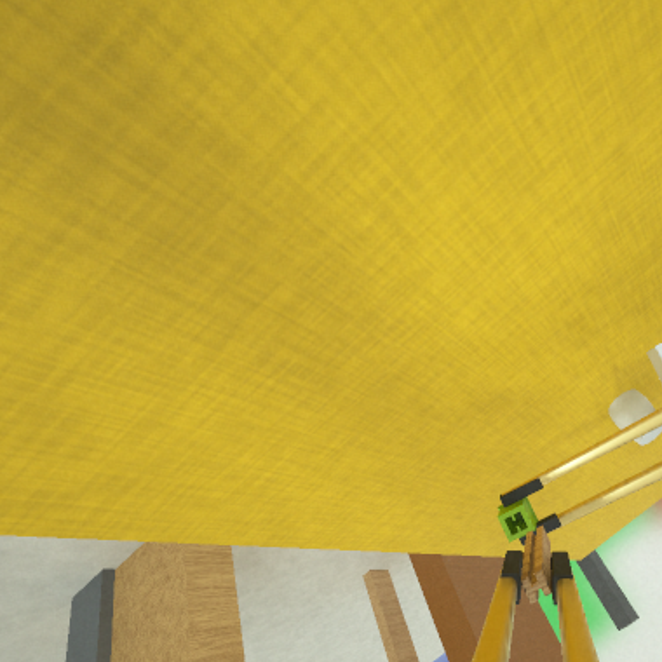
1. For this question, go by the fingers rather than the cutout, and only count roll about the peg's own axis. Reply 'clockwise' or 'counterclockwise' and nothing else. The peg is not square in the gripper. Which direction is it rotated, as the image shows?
counterclockwise

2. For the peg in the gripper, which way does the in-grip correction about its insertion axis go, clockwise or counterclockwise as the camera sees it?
clockwise

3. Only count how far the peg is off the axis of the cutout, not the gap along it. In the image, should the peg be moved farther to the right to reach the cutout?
No

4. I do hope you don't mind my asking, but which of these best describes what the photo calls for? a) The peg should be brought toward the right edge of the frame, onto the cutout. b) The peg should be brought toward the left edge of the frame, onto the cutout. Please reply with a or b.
b
